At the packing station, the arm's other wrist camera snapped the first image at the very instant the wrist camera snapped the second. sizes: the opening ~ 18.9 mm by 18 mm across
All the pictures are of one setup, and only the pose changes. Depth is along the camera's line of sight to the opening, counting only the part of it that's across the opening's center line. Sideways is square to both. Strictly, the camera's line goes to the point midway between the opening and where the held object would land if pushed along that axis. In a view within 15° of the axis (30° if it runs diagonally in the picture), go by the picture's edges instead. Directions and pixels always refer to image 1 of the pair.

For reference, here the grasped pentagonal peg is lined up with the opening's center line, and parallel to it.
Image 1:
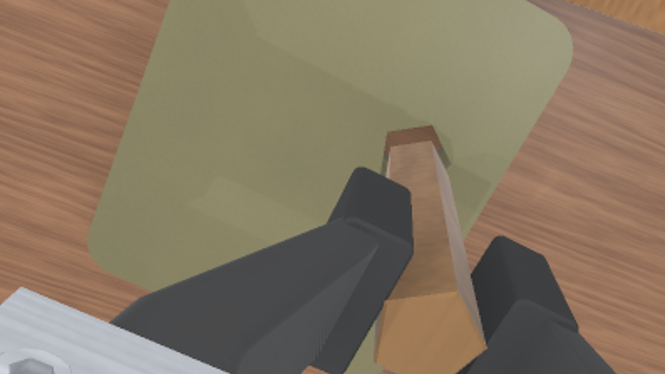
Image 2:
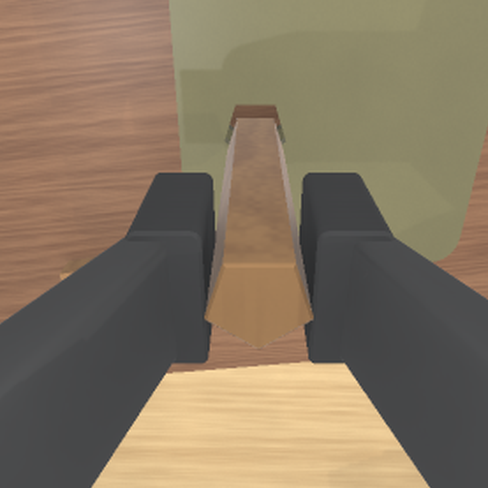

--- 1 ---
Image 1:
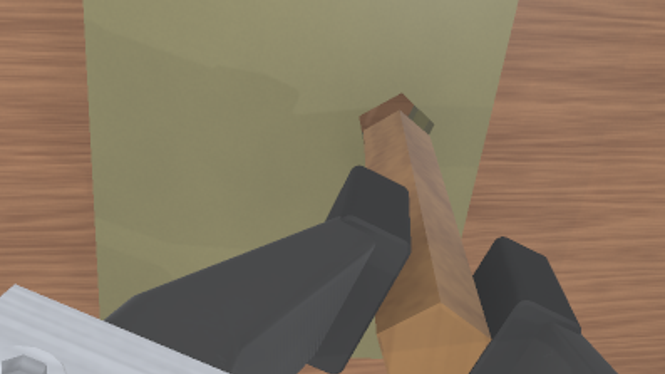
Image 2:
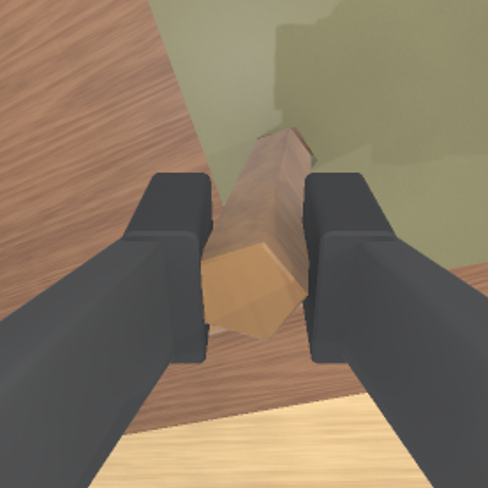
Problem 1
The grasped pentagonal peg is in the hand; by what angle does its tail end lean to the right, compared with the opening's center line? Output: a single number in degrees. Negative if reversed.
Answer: -6
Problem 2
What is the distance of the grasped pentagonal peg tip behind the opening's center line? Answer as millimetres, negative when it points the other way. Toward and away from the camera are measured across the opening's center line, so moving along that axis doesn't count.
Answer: 1.4
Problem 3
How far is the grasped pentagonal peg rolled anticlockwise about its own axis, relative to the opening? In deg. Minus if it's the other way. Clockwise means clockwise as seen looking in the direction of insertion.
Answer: 3
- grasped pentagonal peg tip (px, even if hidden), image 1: (395, 142)
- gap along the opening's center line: 2.6 mm

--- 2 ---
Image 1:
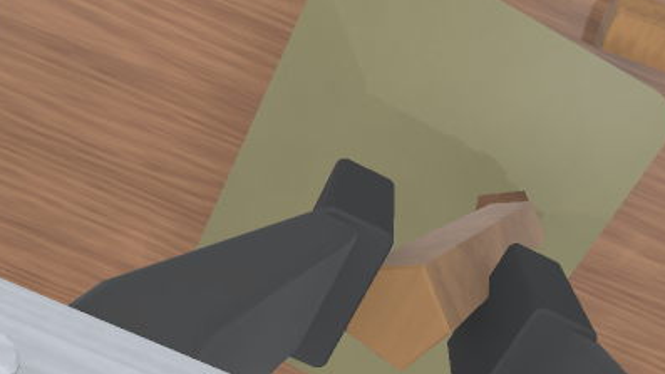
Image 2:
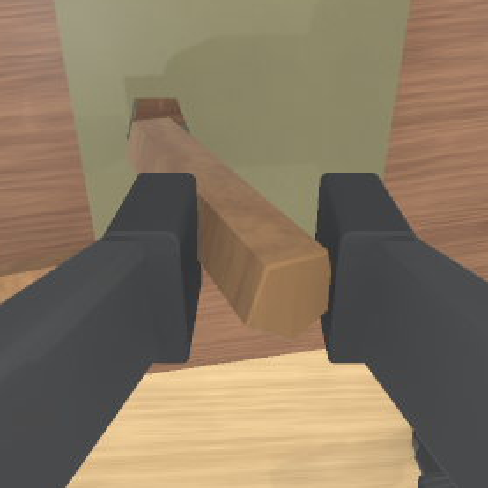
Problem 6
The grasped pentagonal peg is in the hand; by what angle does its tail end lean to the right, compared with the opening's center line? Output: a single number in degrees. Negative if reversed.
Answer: -14
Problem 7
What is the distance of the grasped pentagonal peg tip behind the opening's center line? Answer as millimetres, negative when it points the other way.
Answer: -1.1
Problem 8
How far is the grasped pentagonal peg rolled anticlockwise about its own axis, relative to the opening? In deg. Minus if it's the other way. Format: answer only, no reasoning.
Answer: 1
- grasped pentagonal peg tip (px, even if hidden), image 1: (513, 229)
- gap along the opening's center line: 10.1 mm

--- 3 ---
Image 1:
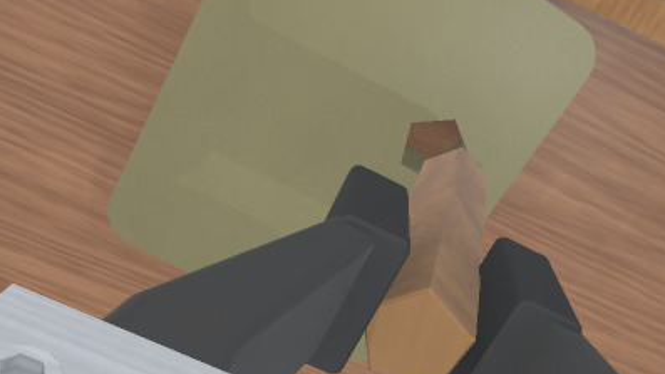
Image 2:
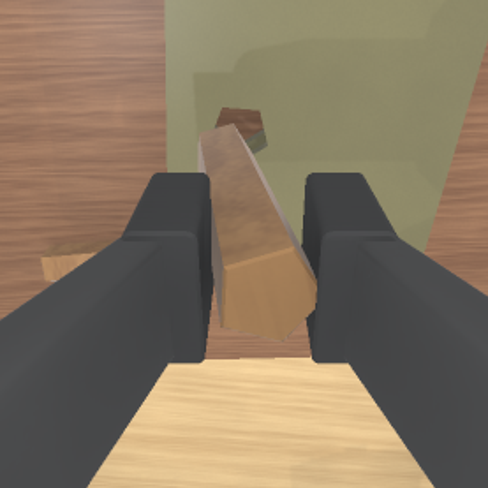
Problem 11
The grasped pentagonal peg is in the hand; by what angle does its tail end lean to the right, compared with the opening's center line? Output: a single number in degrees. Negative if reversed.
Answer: -8
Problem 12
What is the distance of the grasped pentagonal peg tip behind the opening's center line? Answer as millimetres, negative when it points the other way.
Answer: 3.2
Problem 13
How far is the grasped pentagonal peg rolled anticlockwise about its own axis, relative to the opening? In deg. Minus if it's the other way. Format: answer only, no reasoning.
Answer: 18
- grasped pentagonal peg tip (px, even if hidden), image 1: (453, 178)
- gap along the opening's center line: 17.9 mm

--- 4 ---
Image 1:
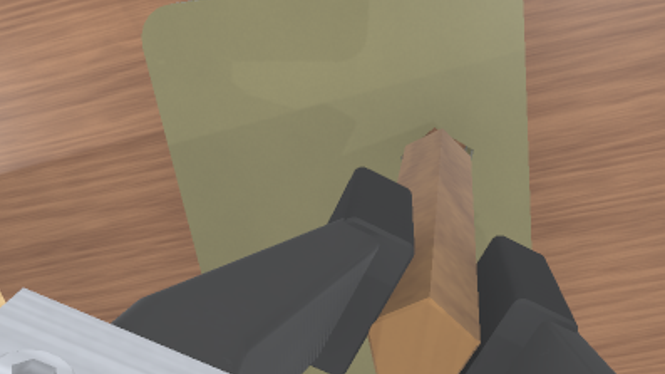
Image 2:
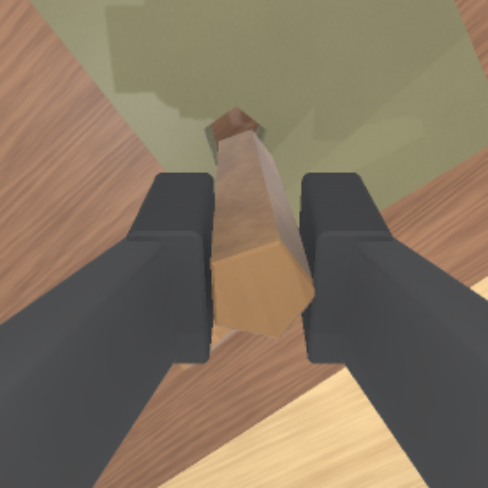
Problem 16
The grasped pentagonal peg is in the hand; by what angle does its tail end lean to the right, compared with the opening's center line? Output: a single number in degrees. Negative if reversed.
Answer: -1
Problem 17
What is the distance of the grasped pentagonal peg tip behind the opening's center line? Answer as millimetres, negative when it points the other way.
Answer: -3.6
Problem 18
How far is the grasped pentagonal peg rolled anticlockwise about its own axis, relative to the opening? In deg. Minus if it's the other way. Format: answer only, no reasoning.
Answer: -15
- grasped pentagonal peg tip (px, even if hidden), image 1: (436, 160)
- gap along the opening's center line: 8.1 mm

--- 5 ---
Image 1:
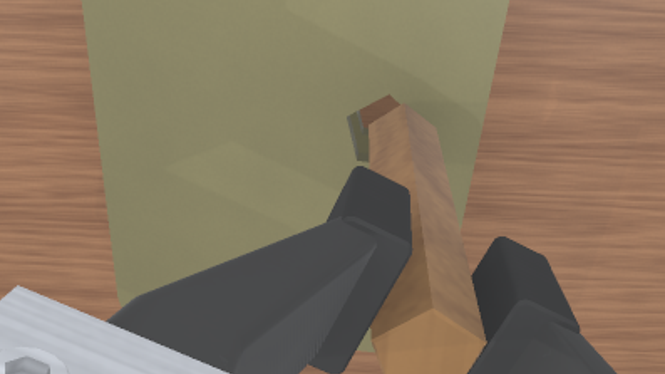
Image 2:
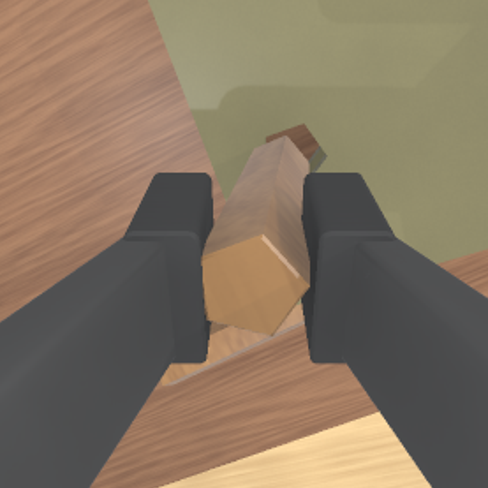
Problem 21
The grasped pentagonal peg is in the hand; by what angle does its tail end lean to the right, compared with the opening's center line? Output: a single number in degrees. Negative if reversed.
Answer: 4
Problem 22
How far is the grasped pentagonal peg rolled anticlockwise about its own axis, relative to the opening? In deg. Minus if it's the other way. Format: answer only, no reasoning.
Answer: 4
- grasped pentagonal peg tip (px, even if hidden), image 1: (401, 135)
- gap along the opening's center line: 0.7 mm
